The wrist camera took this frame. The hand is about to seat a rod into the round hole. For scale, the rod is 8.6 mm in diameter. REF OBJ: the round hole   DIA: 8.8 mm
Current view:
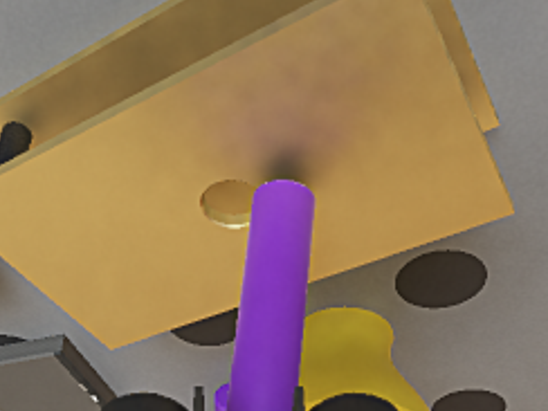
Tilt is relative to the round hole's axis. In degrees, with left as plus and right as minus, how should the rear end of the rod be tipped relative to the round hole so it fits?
-3°
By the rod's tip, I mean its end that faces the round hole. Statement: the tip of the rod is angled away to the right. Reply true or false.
true
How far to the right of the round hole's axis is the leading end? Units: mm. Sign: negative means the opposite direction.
7.3
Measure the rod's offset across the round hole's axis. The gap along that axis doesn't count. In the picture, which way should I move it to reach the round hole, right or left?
left
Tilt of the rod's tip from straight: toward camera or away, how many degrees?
Toward, 11°
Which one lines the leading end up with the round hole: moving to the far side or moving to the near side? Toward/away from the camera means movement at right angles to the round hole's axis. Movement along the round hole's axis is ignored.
Far side
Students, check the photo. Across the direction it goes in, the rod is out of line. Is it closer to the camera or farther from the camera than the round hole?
Closer
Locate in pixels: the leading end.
(284, 196)
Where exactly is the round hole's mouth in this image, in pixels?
(232, 204)
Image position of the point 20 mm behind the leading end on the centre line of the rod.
(270, 324)
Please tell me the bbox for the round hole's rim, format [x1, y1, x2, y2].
[202, 181, 262, 226]
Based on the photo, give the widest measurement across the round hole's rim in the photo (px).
61
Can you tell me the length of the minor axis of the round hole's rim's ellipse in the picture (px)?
45
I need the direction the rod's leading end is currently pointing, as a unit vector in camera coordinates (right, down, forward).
[0.13, -0.92, 0.36]
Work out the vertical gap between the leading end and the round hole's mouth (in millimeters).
2.1
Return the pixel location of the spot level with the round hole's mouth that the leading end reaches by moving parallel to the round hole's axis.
(284, 185)
